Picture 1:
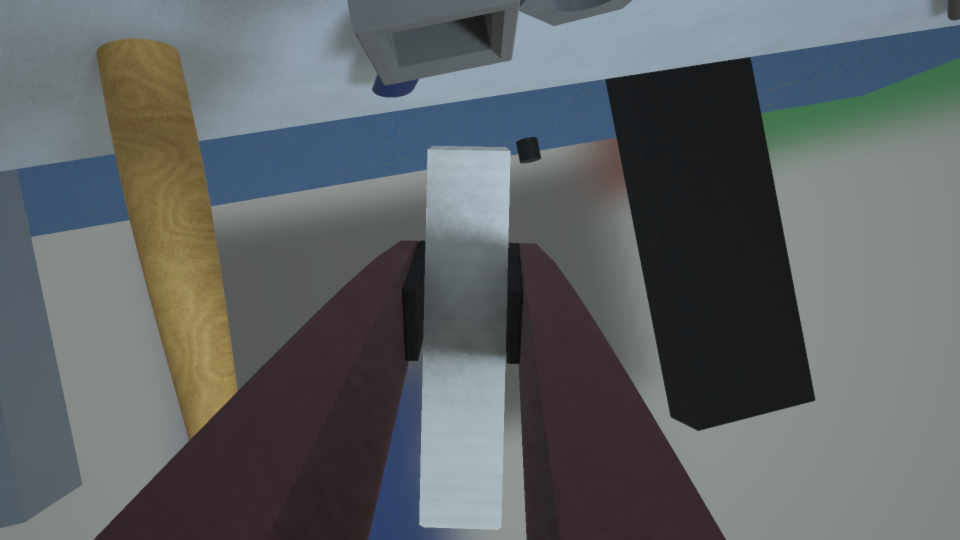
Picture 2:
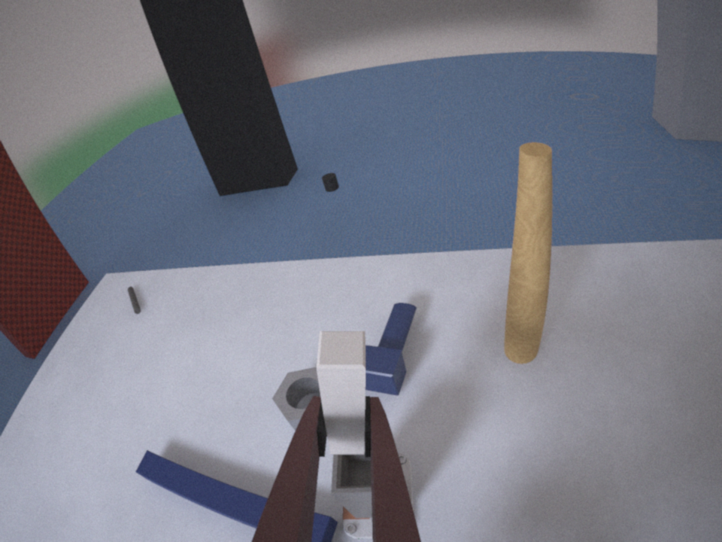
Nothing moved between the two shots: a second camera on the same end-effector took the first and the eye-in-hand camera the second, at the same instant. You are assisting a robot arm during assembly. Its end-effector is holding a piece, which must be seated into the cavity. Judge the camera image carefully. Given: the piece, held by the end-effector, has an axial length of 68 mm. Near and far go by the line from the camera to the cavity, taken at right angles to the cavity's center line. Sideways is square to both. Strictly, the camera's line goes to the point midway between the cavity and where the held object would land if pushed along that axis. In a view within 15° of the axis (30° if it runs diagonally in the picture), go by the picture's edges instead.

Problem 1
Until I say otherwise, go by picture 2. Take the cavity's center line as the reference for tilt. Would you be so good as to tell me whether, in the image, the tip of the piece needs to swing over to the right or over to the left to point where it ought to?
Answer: It needs to swing 11° over to the right.

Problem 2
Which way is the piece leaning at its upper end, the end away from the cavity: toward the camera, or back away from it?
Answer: Toward the camera

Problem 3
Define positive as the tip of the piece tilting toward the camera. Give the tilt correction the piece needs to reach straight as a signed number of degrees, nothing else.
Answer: 6

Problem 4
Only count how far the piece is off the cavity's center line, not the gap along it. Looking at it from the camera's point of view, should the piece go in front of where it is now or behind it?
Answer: front
